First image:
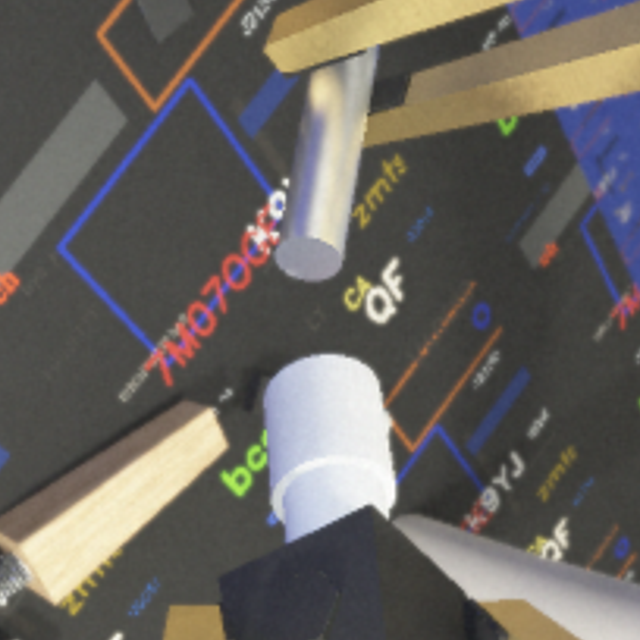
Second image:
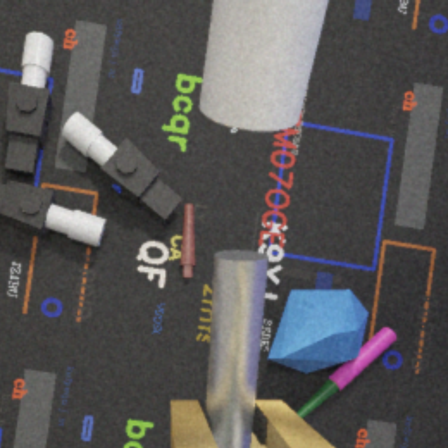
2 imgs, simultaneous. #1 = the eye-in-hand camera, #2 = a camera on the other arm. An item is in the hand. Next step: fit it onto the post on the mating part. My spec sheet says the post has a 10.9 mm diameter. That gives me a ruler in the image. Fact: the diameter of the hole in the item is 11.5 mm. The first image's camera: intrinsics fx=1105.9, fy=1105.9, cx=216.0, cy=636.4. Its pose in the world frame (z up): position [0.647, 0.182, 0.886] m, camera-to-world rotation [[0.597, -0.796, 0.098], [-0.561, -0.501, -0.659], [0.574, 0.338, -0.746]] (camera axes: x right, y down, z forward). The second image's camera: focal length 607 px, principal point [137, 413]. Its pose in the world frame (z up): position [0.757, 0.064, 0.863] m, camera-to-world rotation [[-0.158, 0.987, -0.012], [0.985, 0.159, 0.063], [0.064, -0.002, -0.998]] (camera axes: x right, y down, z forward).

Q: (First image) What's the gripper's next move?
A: Swing the item's back end 12° left and 15° to the far side, pivoting on its leading end. Move the item 0.6 cm left and 0.3 cm to the far side. Then push it straight on.
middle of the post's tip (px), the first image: [308, 259]
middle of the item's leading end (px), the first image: [321, 397]
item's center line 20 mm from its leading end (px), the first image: [333, 499]
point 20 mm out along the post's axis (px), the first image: [288, 367]
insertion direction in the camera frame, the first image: [0.18, -0.94, 0.30]
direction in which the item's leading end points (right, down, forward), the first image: [-0.04, -0.84, 0.54]
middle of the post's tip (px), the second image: [241, 255]
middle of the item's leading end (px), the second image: [248, 113]
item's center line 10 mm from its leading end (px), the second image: [261, 48]
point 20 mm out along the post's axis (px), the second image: [249, 147]
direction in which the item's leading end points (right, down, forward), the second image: [-0.07, 0.71, 0.70]
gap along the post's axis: 2.6 cm
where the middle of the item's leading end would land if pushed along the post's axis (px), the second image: [237, 262]
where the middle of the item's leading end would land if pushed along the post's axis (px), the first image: [346, 254]
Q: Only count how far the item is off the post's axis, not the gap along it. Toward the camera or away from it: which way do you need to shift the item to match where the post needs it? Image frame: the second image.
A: Away
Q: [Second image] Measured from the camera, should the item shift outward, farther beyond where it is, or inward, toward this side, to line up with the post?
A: Outward
